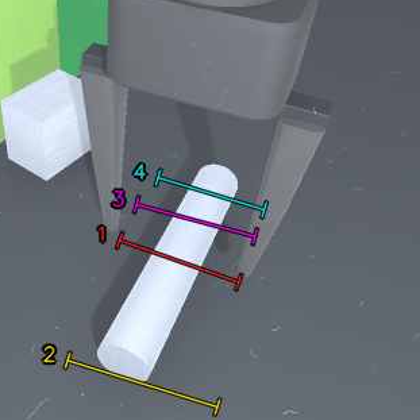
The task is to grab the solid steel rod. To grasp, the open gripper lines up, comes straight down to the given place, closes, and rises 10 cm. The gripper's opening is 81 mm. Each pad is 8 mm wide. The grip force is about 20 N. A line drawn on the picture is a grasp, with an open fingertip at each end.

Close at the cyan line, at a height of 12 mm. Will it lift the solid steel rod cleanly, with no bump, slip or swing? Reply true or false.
false
